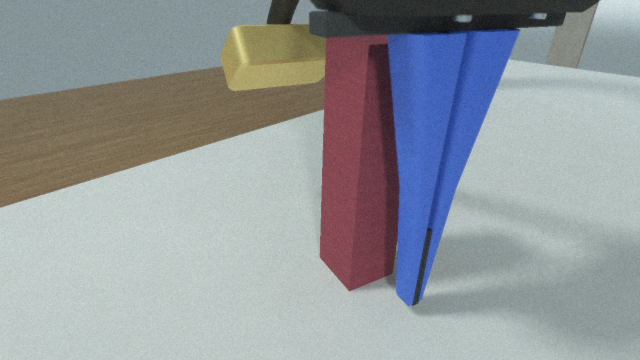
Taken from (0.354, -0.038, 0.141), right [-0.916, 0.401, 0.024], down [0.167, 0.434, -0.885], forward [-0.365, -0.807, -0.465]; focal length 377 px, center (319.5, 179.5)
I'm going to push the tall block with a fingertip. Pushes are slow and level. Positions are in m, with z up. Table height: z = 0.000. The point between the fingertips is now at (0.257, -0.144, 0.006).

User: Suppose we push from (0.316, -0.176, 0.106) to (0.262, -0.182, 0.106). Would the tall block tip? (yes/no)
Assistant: yes
